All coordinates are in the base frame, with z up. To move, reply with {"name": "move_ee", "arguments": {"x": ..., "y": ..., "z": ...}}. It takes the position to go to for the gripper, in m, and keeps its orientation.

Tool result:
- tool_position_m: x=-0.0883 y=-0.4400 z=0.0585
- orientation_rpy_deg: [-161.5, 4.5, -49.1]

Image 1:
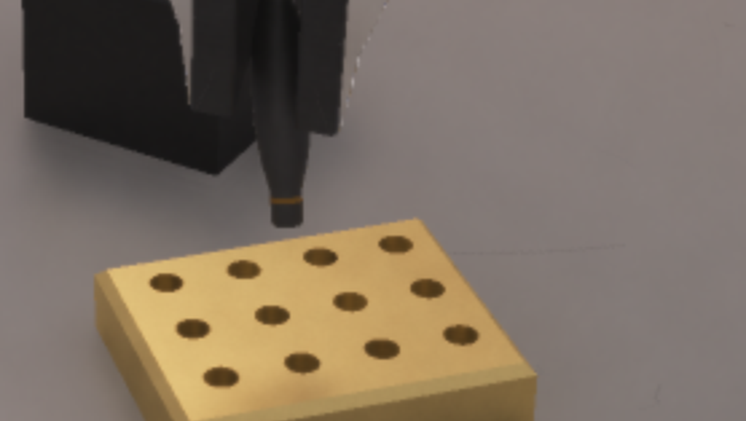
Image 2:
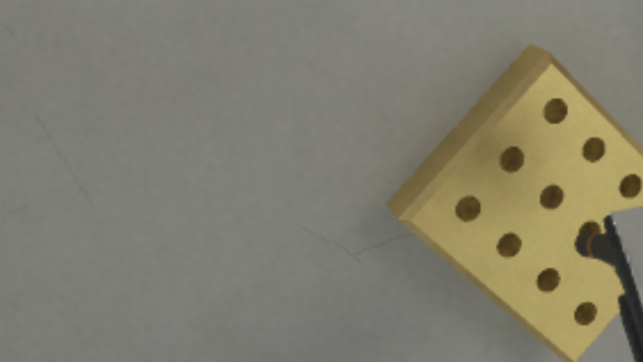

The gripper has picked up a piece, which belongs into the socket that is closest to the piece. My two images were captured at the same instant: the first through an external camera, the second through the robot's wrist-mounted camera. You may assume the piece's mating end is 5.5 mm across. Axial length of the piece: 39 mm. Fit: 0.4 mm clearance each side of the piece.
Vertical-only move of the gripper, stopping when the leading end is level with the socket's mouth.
{"name": "move_ee", "arguments": {"x": -0.0883, "y": -0.4400, "z": 0.0379}}
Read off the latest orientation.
[-161.5, 4.5, -49.1]
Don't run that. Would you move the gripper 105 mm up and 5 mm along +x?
{"name": "move_ee", "arguments": {"x": -0.0833, "y": -0.4400, "z": 0.1635}}
